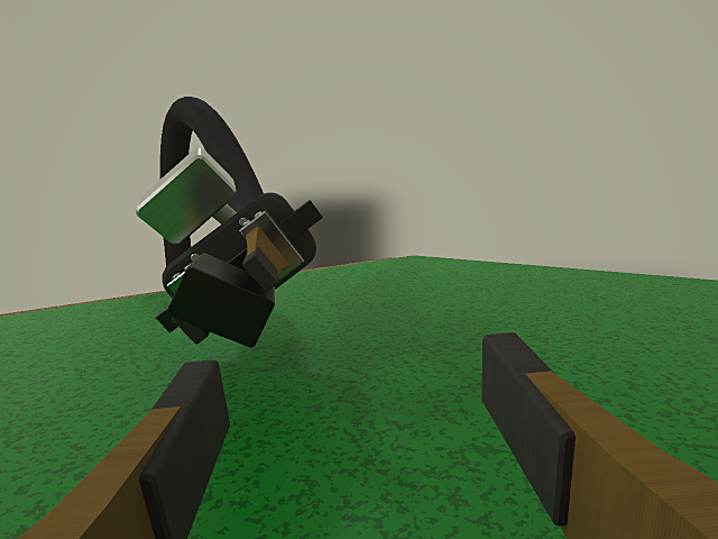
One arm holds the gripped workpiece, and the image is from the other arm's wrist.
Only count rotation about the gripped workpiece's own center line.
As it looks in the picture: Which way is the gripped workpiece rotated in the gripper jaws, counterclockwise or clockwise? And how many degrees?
Counterclockwise, 27 deg
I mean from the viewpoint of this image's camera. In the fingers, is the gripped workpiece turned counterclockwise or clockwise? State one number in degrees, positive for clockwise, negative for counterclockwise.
-27
